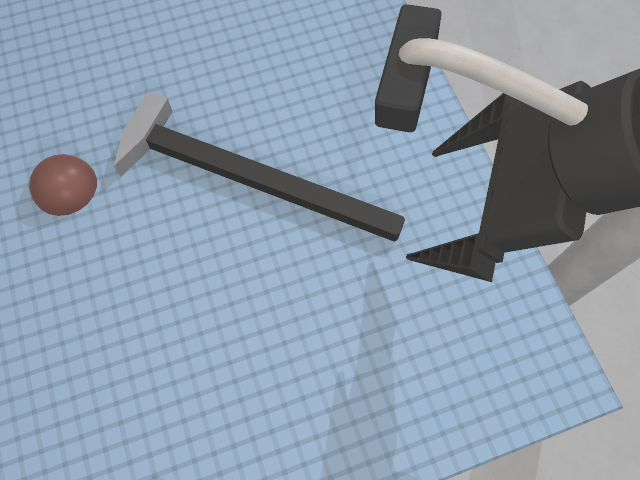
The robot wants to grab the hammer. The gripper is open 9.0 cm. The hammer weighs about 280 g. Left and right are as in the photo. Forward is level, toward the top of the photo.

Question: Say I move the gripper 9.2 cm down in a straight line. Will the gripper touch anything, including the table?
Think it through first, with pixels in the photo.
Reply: Path of the gripper's tip: [421, 203] to [405, 245]
Height above the table: 7.2 cm to -2.0 cm
After 7.1 cm, a finger hits the table at [422, 193].
Answer: Yes.
